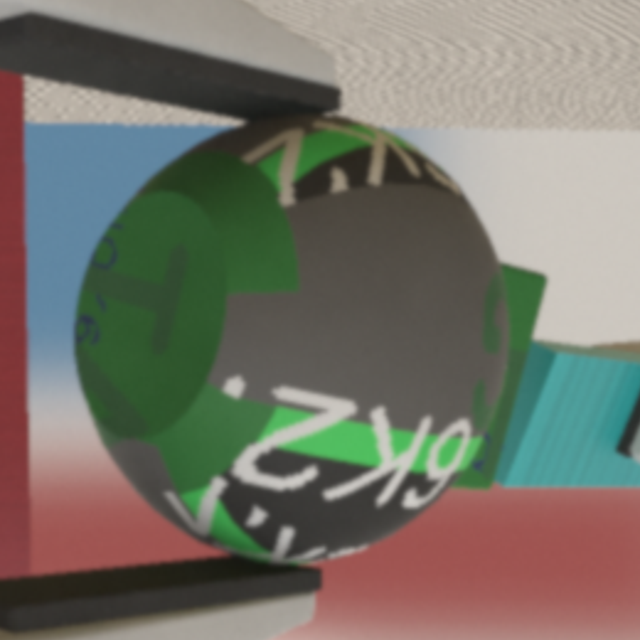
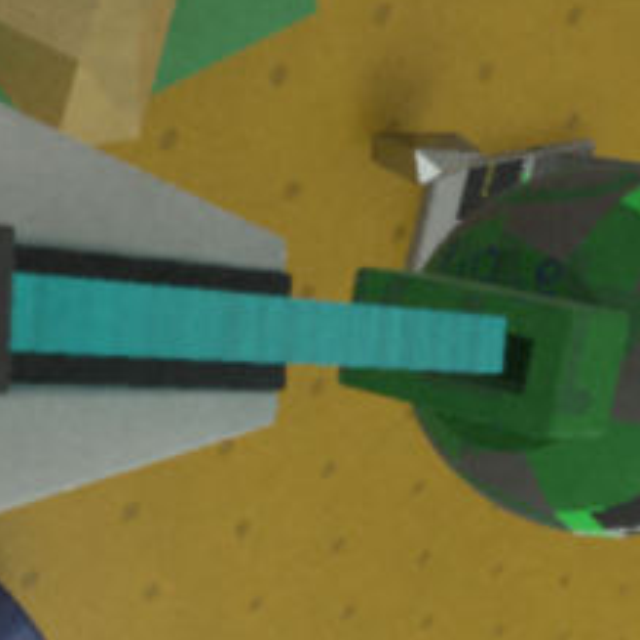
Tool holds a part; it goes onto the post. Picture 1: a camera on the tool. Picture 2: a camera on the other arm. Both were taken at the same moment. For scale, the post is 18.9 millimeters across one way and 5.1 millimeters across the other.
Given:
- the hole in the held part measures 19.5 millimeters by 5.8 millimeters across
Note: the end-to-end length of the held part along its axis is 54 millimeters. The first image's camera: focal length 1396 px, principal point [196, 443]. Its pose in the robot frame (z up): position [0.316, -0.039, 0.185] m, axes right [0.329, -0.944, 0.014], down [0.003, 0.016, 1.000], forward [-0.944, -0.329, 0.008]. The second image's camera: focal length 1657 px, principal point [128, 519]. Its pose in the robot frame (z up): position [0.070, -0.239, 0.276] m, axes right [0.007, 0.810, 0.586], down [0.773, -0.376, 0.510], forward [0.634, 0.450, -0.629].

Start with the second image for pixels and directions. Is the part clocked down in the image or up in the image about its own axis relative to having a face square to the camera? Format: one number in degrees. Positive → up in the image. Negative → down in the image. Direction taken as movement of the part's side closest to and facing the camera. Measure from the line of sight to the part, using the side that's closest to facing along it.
-10
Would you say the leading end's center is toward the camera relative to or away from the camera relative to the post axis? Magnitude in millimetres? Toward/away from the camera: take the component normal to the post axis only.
away, 5 mm
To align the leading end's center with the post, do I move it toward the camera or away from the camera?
toward
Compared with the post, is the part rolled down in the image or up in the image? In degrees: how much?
down, 9 degrees
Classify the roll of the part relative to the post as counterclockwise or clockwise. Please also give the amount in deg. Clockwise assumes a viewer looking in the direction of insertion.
counterclockwise, 9 degrees
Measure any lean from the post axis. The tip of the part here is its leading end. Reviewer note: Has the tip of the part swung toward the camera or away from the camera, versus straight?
The tip has swung 2° toward the camera.
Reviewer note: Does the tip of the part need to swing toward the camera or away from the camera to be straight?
The tip needs to swing 2° away from the camera.
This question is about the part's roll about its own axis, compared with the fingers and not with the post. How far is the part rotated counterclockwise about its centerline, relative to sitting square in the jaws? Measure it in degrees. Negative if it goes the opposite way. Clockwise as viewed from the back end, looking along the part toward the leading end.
-11
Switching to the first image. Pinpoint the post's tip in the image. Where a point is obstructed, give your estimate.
[514, 413]
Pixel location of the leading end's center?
[477, 372]
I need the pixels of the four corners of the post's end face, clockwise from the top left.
[525, 337], [557, 352], [503, 487], [473, 470]
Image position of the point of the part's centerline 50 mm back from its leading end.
[180, 321]
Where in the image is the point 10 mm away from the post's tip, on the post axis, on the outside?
[469, 410]
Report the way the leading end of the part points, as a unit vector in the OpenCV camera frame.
[0.72, 0.06, 0.69]
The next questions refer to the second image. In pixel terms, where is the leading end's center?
[447, 348]
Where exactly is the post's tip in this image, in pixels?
[419, 342]
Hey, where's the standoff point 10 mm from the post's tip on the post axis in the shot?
[478, 346]
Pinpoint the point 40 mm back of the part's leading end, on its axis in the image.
[629, 353]
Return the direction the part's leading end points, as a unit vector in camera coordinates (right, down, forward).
[-0.69, 0.06, -0.72]
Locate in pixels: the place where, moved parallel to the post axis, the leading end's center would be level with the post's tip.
[377, 344]
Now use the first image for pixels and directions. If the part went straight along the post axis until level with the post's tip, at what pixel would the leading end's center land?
[531, 378]
